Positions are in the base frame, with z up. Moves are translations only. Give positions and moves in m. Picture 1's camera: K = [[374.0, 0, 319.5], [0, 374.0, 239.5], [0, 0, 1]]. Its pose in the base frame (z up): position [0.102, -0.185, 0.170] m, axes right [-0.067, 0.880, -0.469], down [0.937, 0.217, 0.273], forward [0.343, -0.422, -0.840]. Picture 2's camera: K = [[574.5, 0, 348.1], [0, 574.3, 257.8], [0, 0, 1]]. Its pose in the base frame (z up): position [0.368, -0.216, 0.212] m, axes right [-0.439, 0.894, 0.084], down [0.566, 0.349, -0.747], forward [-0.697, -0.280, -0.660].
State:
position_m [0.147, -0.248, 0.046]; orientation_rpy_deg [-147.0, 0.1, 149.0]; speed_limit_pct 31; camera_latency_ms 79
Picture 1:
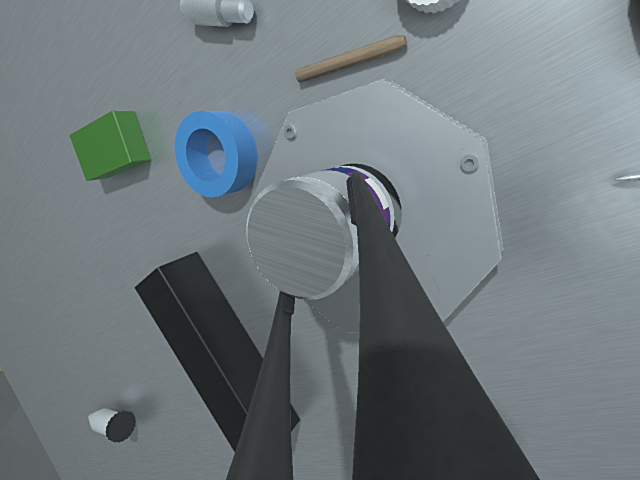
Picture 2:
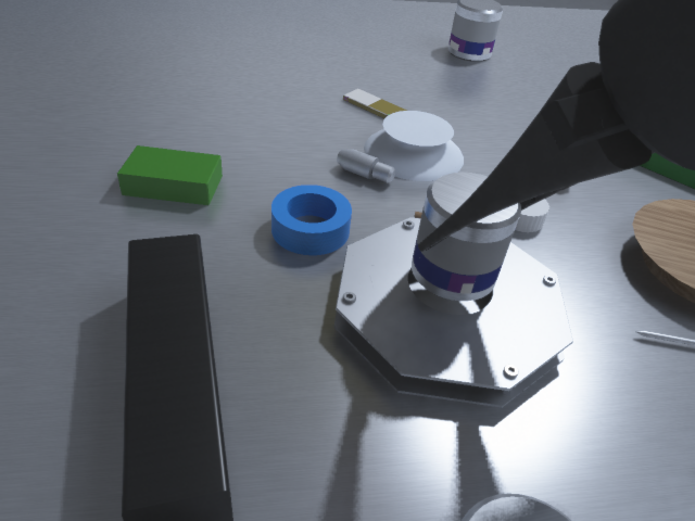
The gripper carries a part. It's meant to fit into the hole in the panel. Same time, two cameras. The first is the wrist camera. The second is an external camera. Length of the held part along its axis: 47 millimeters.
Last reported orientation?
[-147.0, 0.1, 149.0]
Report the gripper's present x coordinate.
0.147
